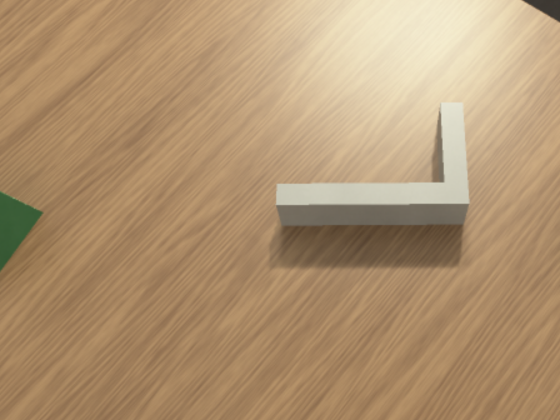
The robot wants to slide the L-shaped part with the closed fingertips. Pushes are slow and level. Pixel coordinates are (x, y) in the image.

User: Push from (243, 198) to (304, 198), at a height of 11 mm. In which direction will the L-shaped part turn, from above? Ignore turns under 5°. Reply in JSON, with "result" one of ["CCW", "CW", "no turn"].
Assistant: {"result": "no turn"}
